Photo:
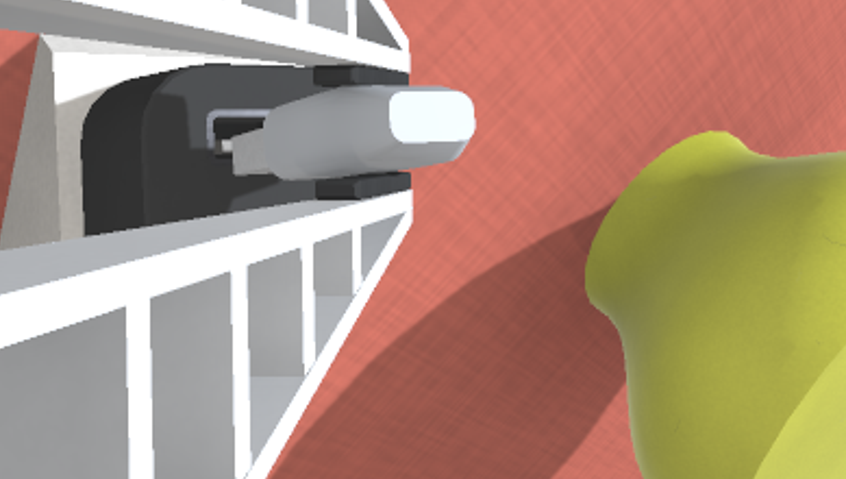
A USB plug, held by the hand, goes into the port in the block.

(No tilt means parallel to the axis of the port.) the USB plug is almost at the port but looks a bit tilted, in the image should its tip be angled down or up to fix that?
its tip should be angled up.
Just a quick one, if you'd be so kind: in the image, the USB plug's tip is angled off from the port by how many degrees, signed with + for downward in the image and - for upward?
+4°
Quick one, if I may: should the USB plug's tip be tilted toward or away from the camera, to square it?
Toward
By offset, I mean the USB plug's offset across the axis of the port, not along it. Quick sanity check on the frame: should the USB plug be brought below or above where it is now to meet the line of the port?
Above
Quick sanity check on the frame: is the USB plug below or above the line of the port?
Below
